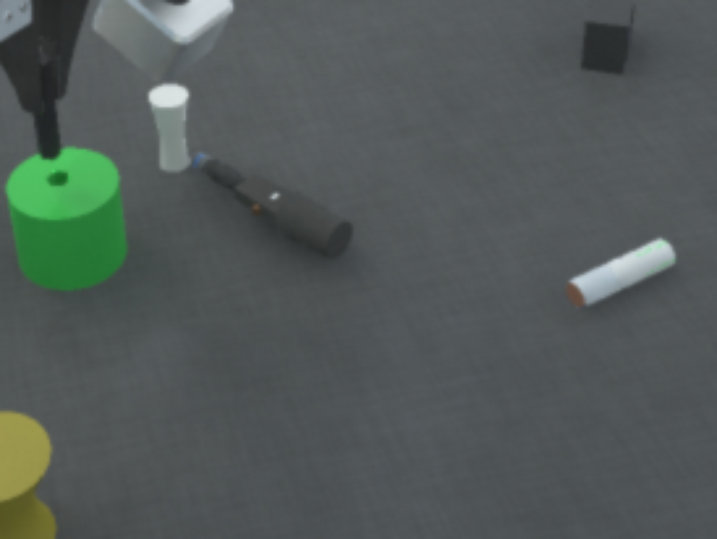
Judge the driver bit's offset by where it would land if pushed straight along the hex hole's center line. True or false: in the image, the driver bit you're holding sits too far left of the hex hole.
True

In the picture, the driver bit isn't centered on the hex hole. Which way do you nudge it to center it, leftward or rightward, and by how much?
Rightward, 1.9 mm

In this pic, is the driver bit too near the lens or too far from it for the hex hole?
Too near

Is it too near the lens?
Yes
